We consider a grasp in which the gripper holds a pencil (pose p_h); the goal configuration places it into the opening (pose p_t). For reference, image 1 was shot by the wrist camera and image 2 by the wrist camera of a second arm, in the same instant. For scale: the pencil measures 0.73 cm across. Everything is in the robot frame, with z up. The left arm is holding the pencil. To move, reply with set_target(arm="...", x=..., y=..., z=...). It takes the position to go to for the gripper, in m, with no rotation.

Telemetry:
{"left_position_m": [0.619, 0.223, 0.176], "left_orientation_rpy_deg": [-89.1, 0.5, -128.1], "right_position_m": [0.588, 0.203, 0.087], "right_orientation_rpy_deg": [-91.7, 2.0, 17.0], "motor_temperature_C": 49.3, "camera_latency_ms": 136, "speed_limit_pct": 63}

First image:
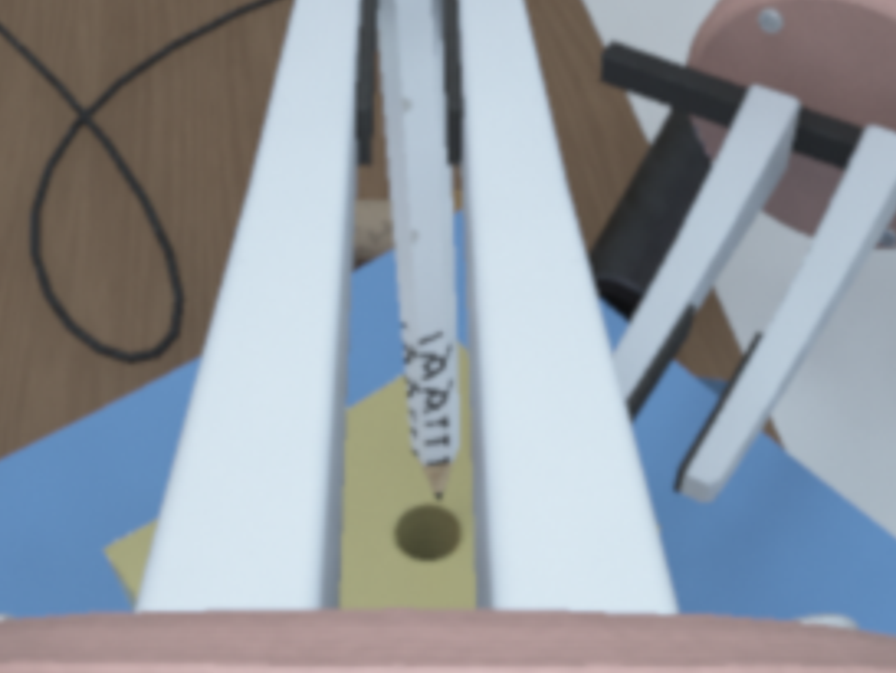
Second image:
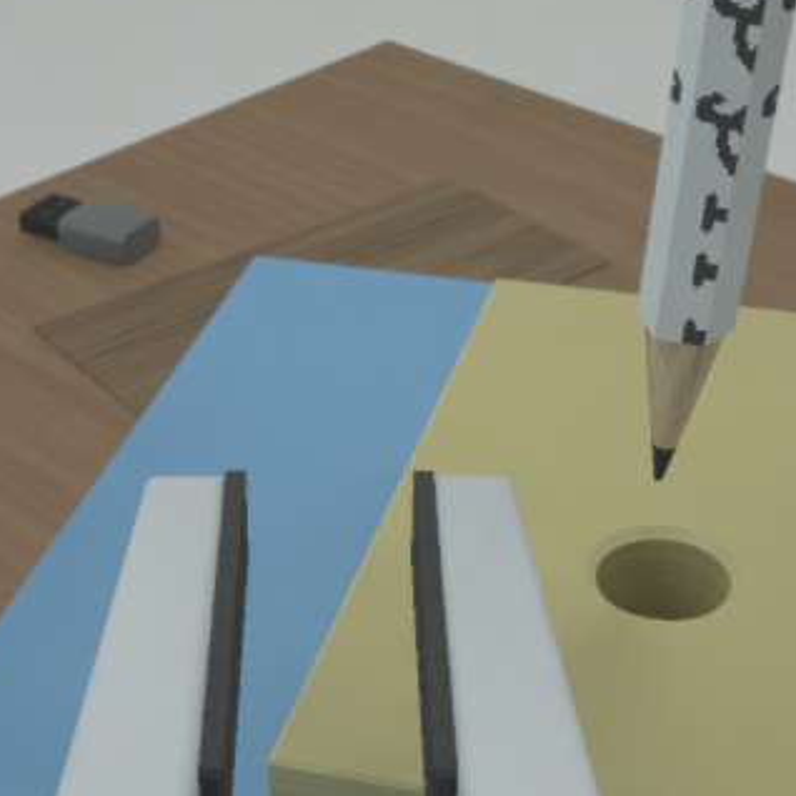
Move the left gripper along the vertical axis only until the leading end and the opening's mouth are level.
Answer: set_target(arm="left", x=0.619, y=0.223, z=0.166)
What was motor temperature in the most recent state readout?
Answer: 49.3 C
